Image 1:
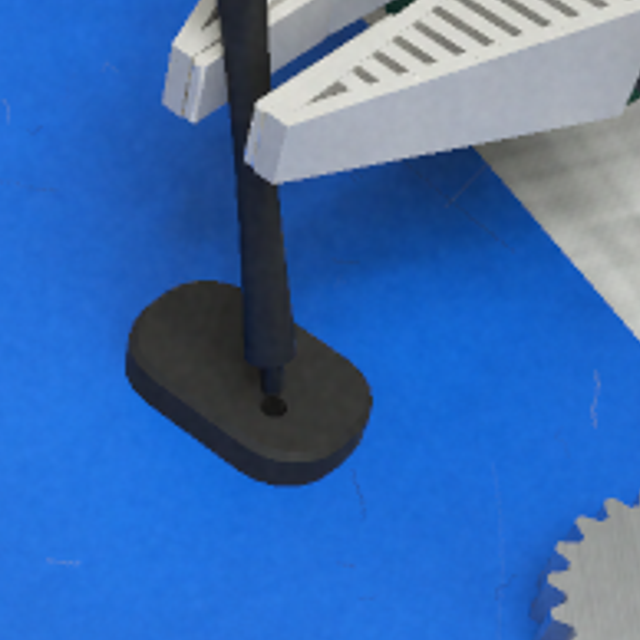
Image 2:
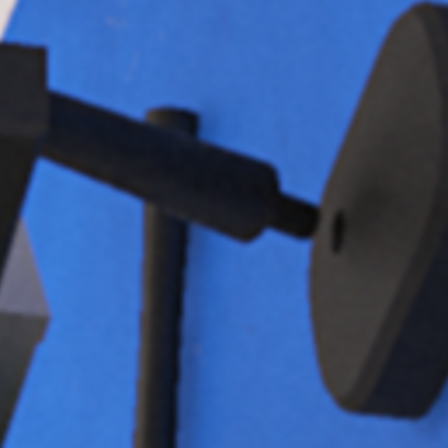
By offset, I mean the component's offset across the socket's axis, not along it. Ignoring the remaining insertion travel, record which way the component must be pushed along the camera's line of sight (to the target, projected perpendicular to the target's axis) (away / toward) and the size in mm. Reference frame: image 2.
Away, 1.1 mm

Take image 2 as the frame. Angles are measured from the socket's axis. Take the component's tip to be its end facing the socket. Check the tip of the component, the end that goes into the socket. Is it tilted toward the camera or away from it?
Away from it

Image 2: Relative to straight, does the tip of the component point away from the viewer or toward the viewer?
away

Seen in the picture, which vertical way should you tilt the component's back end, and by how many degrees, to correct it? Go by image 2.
Down, 11°

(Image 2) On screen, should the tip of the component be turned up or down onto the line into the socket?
up
